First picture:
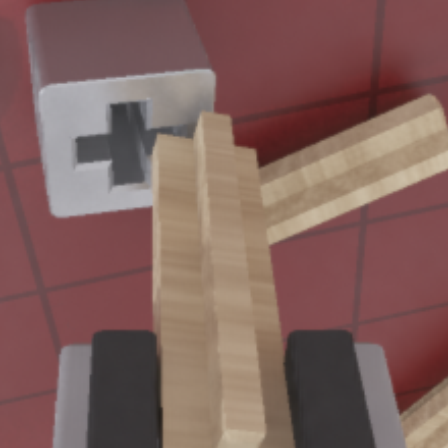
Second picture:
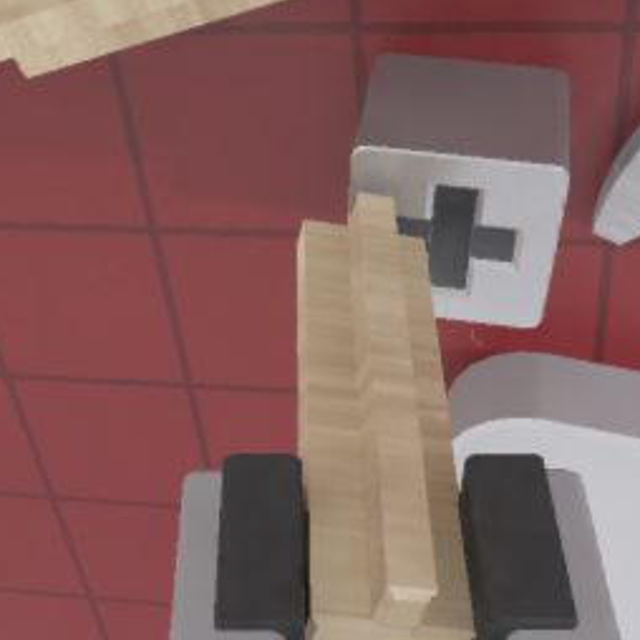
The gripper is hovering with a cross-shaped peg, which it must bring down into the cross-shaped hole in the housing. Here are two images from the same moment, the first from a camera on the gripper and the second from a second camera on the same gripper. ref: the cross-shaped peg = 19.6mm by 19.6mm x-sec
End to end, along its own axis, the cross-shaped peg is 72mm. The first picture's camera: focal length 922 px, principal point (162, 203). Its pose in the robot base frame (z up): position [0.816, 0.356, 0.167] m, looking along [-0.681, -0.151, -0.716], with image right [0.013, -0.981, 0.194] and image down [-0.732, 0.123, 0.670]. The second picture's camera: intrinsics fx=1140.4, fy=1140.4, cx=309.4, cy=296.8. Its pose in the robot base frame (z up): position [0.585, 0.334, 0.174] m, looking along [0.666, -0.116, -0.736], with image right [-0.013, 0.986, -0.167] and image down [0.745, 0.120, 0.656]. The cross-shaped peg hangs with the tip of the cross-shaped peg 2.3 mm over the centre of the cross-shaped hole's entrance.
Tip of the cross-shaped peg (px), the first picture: (203, 149)
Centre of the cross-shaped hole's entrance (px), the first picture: (129, 148)
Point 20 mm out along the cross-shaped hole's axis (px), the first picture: (148, 217)
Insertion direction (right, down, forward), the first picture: [-0.19, -0.67, 0.72]
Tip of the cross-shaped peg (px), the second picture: (360, 238)
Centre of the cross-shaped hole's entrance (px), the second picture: (450, 243)
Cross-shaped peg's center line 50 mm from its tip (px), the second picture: (378, 486)
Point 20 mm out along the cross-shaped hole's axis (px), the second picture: (439, 326)
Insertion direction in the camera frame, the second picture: [0.17, -0.66, 0.74]
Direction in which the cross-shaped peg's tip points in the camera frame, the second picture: [-0.01, -0.67, 0.74]
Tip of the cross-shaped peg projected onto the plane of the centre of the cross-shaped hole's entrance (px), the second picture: (362, 230)
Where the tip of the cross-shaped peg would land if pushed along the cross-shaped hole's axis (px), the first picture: (200, 142)
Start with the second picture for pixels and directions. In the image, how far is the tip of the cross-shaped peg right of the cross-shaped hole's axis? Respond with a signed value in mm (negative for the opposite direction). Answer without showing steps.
-14.3
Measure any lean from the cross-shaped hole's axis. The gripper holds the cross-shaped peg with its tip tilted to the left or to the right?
The tip is tilted to the left.
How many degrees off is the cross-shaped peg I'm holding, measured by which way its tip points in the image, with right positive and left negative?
-10°
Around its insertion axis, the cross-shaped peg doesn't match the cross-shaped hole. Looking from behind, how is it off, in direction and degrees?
Clockwise by 12°
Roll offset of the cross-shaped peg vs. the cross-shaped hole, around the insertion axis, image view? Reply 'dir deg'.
cw 12
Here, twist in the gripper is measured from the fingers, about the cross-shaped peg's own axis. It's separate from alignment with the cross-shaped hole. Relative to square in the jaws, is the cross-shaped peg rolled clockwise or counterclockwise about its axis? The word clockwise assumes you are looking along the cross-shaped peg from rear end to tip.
Clockwise
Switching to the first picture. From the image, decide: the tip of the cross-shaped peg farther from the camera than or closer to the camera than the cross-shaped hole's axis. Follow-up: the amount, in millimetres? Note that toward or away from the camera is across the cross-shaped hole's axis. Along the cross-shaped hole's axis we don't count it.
Farther, 4.1 mm
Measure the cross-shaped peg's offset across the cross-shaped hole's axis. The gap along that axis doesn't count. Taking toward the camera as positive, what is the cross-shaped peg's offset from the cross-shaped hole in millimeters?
-4.1 mm
